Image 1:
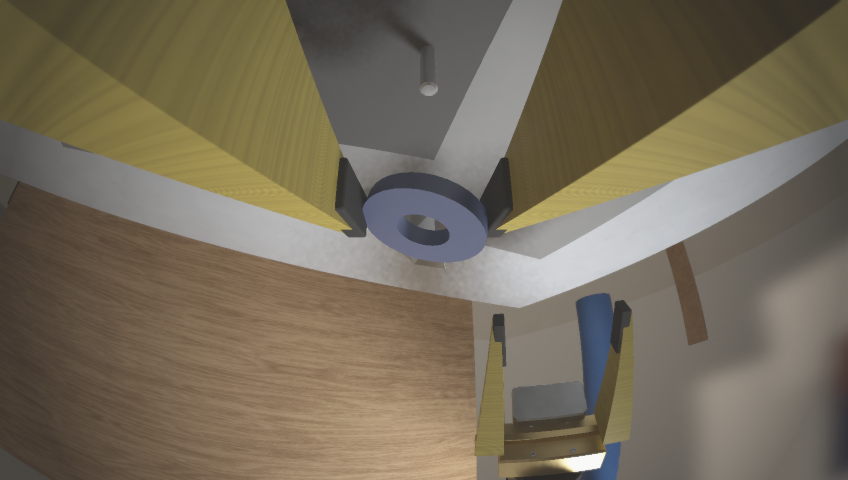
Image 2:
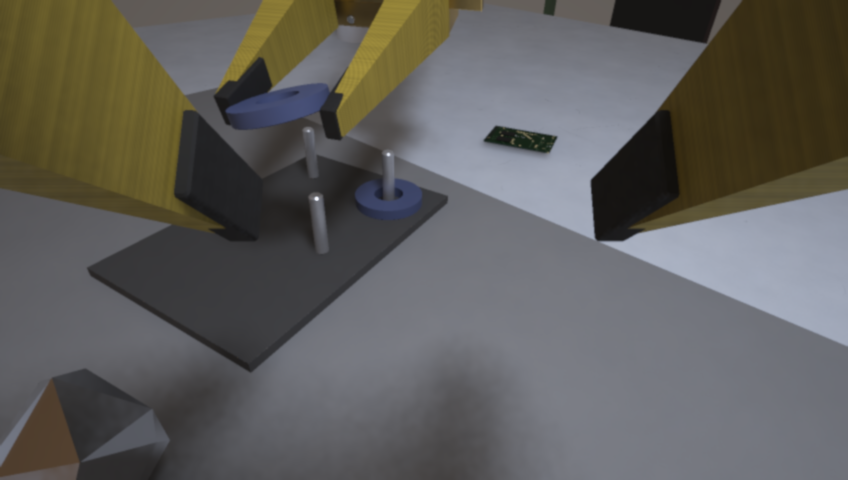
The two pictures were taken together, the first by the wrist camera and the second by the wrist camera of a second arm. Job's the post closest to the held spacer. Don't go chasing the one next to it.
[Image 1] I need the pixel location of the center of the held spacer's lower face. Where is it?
[427, 215]
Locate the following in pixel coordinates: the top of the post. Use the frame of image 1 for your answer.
[428, 90]
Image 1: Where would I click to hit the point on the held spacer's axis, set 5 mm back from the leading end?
[424, 226]
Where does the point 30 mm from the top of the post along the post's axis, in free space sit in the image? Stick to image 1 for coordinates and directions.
[429, 138]
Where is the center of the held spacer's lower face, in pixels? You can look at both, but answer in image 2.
[282, 113]
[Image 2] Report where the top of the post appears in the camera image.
[315, 194]
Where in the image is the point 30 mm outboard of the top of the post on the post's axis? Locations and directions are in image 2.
[308, 141]
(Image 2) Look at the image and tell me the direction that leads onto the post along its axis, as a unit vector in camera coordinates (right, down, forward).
[-0.03, 0.82, 0.58]
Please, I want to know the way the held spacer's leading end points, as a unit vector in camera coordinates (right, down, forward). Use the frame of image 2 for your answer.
[0.19, 0.86, 0.48]
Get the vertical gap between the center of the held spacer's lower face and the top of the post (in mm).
50 mm
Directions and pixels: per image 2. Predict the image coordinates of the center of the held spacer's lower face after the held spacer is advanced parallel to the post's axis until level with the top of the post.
[297, 211]
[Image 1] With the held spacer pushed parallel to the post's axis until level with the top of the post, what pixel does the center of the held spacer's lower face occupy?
[426, 122]
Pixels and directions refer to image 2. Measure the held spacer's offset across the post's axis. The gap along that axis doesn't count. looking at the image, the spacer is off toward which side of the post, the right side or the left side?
the left side
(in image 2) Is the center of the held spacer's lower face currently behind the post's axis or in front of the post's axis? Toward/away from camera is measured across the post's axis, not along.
in front
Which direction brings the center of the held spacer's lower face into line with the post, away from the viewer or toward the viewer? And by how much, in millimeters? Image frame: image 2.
away, 15 mm
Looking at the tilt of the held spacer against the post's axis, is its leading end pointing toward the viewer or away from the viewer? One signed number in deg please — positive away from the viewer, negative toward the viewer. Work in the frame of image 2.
-9
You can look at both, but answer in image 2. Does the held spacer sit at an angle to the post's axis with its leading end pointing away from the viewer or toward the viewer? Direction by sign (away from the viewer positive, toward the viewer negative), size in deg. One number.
-9
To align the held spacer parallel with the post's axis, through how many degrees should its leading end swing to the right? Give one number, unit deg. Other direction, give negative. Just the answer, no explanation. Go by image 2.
-10
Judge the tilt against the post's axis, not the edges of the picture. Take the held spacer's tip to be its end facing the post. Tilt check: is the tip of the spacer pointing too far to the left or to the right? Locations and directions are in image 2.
right
